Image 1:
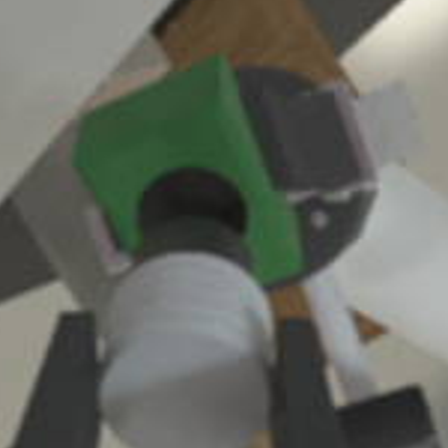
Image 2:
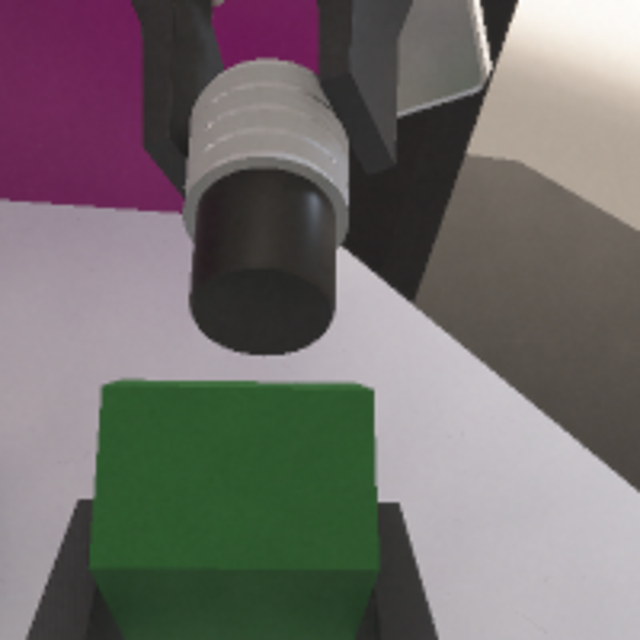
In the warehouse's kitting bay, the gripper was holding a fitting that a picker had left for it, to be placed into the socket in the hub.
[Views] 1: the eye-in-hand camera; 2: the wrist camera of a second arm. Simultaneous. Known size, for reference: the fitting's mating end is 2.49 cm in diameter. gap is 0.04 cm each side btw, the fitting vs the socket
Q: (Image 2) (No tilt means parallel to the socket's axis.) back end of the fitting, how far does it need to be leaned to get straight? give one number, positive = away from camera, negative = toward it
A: -3°
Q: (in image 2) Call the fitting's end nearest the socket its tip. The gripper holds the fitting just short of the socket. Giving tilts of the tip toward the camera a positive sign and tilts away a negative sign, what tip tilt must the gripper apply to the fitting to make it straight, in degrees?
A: -3°
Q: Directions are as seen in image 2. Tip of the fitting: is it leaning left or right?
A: Left.
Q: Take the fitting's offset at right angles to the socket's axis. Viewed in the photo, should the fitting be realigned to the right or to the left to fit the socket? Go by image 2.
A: Left
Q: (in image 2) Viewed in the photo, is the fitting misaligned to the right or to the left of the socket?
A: Right
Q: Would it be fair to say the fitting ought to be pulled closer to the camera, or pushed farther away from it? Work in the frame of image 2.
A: pulled
